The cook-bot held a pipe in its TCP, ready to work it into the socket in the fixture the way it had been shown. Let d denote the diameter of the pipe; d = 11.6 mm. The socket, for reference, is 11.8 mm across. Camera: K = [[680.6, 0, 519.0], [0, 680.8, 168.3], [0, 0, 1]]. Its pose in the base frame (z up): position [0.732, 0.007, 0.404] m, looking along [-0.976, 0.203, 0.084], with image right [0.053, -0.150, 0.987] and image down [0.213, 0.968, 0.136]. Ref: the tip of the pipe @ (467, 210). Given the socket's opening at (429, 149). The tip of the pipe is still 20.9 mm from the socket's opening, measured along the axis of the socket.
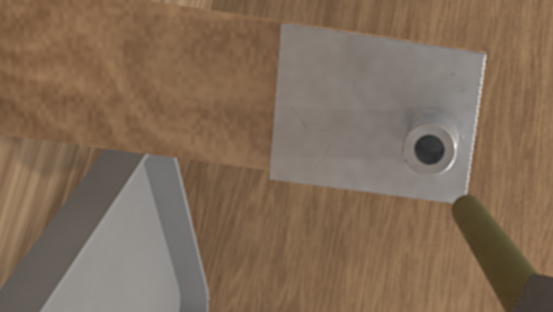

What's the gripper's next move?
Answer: Swing the pipe's back end 10° left and 2° toward the bottom of the picture, pivoting on its tip. Shift the pipe 15 mm left and 18 mm toward the top of the picture. Then push it straight in.
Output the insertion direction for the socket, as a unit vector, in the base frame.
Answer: [-1.00, 0.00, 0.00]
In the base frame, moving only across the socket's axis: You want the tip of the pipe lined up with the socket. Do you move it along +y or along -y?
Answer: -y
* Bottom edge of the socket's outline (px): (429, 164)
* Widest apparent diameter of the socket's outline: 31 px
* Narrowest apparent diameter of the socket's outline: 30 px
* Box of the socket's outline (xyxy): [413, 134, 444, 164]
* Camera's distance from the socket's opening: 26.2 cm
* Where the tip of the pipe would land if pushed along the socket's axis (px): (468, 195)
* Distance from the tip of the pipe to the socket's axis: 23 mm
